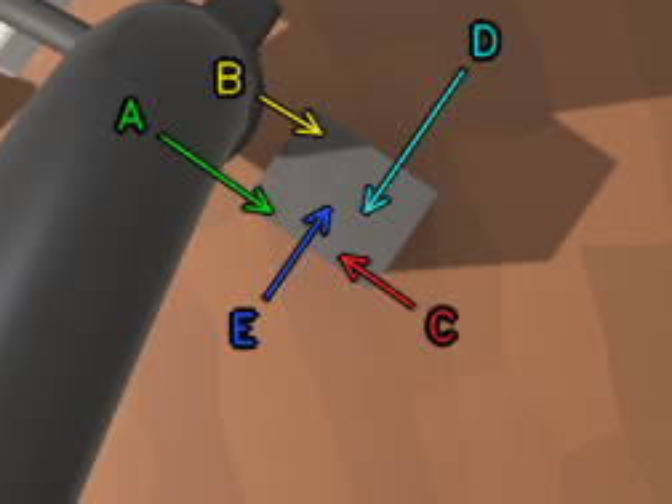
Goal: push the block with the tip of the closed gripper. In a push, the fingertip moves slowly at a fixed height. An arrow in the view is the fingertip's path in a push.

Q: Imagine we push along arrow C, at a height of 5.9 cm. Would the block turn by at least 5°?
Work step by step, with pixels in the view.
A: The push goes from (411, 305) to (342, 257).
In the view, it goes mostly left.
The center of mass is at (340, 193).
The push's line passes below the center of mass.
Pushing left, below the center of mass, turns it clockwise.
Answer: Yes
